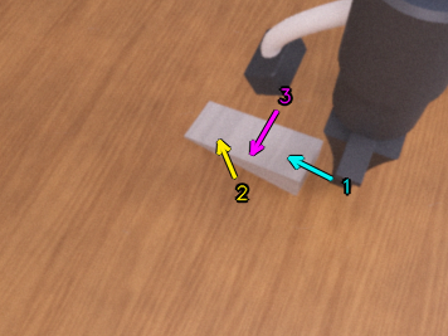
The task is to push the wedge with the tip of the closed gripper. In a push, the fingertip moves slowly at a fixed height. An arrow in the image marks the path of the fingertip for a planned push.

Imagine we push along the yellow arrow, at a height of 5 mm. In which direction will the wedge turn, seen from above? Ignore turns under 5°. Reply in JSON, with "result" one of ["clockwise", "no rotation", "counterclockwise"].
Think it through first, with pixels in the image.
The push goes from (234, 176) to (219, 141).
In the image, it goes mostly up.
The center of mass is at (266, 149).
The push's line passes left of the center of mass.
Pushing up, left of the center of mass, turns it clockwise.
Answer: {"result": "clockwise"}
